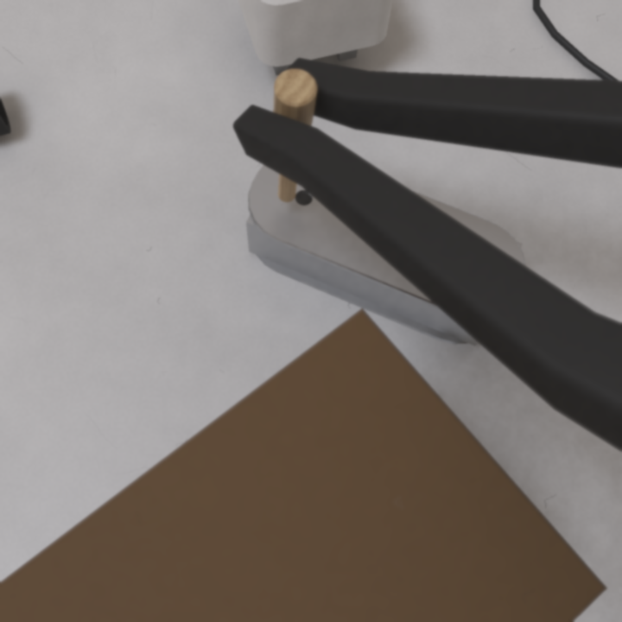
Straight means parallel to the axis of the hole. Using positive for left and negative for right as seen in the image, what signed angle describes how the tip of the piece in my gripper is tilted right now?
2°

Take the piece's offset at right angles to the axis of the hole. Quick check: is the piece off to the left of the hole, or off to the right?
It's off to the left.

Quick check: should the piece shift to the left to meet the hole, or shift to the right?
It should shift to the right.

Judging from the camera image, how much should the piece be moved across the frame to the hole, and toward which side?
4.7 mm toward the right

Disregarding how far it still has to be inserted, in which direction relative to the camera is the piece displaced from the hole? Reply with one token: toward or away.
toward

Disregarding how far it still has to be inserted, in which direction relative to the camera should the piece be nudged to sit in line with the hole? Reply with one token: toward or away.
away

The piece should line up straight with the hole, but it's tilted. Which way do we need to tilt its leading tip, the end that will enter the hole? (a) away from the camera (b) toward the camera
b

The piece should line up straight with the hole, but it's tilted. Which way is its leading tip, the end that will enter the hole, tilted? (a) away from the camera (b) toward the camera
a
